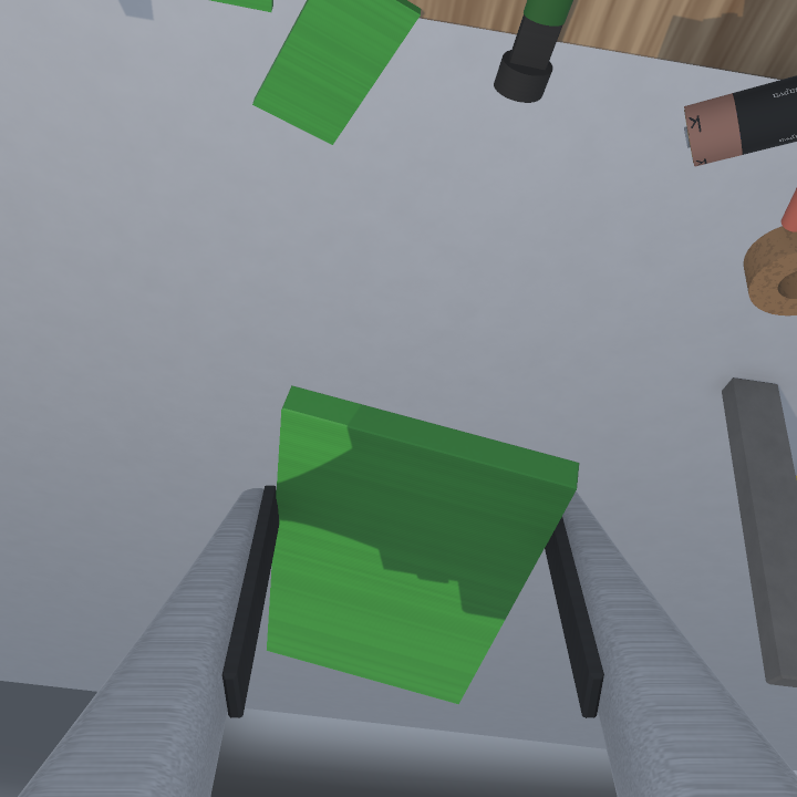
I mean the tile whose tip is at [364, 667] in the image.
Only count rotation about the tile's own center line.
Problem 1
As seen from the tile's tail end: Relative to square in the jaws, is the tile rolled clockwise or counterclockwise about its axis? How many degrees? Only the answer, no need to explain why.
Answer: Clockwise, 13°
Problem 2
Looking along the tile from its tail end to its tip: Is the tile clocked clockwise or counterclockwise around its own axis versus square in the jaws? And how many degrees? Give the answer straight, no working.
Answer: Clockwise, 13°
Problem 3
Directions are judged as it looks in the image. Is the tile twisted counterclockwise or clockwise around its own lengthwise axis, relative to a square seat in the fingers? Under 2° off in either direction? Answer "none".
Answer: Clockwise
